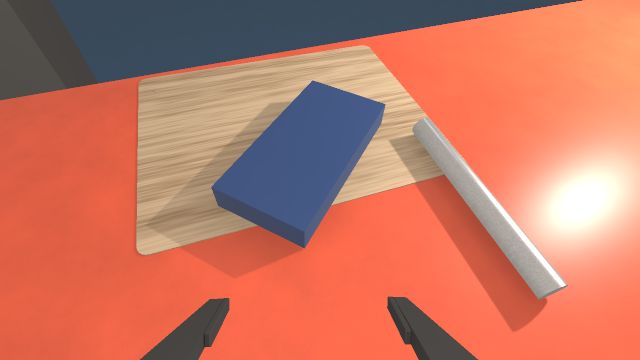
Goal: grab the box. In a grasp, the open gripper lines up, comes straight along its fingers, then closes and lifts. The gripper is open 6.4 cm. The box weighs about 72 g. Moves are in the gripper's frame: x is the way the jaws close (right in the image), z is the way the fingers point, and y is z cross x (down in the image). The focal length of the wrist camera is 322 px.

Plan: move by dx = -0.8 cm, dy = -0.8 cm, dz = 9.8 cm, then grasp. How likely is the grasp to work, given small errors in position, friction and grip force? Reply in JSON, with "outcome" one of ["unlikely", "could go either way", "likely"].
{"outcome": "unlikely"}

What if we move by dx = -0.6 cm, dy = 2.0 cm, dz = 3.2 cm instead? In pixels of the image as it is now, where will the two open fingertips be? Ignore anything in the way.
(233, 311) and (359, 310)

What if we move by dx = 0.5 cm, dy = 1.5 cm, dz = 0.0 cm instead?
(241, 339) and (397, 337)

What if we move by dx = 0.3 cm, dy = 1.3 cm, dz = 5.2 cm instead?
(257, 281) and (369, 280)

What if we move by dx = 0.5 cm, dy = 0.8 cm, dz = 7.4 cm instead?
(267, 259) and (367, 259)
